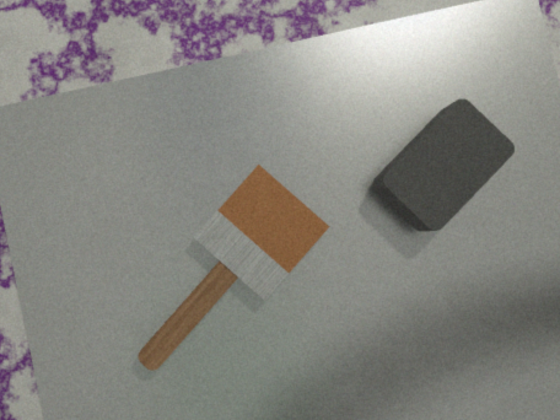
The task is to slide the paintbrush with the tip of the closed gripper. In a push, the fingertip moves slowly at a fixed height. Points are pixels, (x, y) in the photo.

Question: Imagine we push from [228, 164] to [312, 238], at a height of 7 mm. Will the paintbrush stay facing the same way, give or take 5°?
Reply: No.
